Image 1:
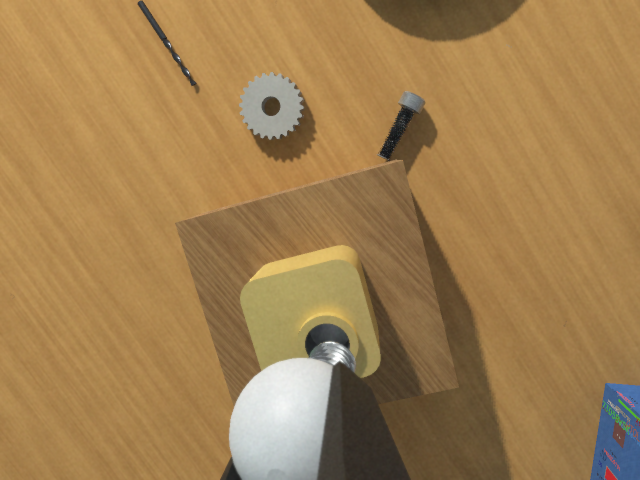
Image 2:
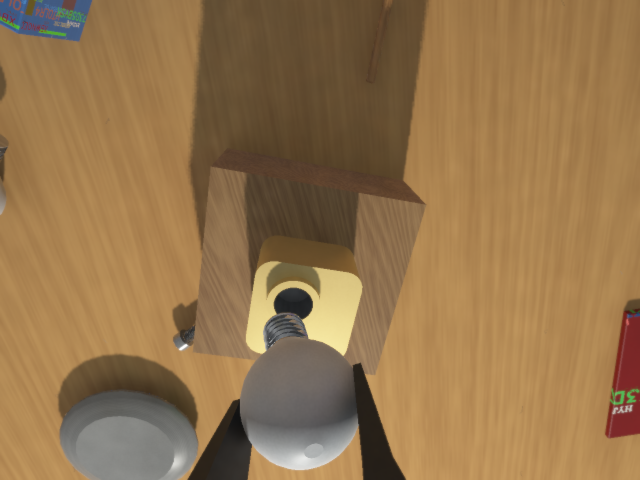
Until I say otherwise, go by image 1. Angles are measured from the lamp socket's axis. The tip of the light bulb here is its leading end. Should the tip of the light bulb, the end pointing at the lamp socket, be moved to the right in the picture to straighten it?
No
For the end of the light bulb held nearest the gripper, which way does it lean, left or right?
left
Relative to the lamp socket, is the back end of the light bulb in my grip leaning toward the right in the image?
No
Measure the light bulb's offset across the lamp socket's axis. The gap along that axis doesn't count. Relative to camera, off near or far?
Near
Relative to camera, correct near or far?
Far
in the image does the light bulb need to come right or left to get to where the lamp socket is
left
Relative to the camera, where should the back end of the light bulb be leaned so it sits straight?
Toward the camera
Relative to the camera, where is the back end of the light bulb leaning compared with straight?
Away from the camera
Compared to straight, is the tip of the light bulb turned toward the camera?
Yes
